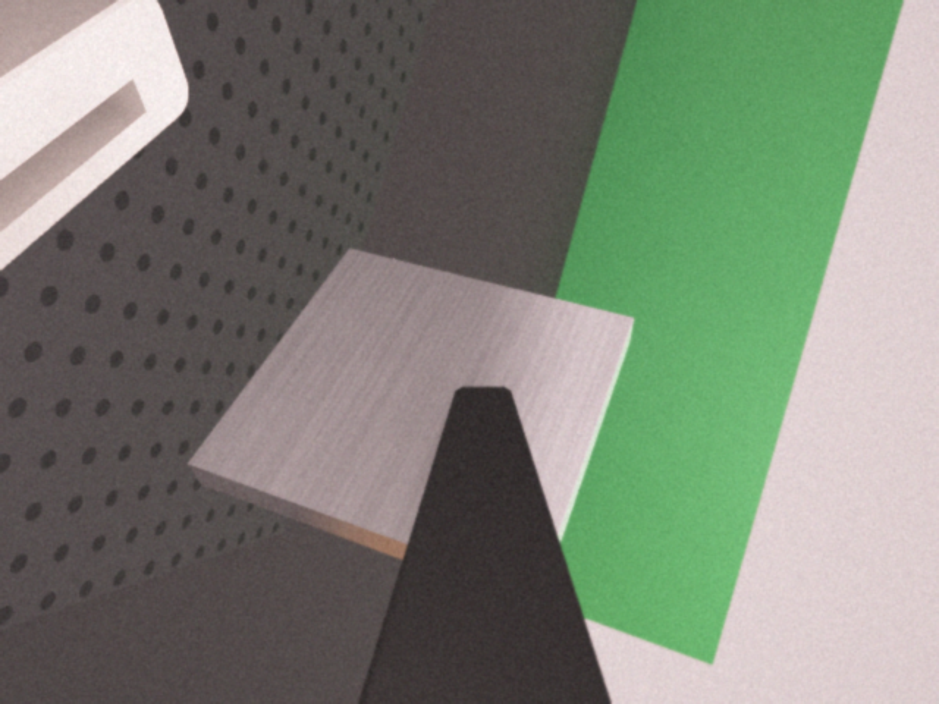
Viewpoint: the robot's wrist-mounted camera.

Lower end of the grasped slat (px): (282, 354)
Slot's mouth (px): (54, 163)
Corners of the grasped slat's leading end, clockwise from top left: (348, 248), (354, 271), (200, 484), (186, 463)
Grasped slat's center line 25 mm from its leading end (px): (400, 389)
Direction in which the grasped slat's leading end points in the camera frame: [-0.93, -0.26, 0.28]
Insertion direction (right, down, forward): [-0.93, -0.26, 0.25]
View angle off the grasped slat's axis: 60°
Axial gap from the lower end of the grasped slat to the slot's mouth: 65.2 mm
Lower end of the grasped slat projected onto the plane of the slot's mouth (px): (16, 273)

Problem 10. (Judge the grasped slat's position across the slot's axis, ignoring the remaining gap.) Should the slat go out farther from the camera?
Yes

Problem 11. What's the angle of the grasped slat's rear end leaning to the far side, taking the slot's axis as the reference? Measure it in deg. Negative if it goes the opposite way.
-1

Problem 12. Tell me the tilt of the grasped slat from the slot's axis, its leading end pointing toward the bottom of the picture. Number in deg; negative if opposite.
0

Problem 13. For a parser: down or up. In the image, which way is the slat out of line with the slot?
down

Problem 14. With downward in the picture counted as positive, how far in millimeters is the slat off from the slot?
+24.8 mm
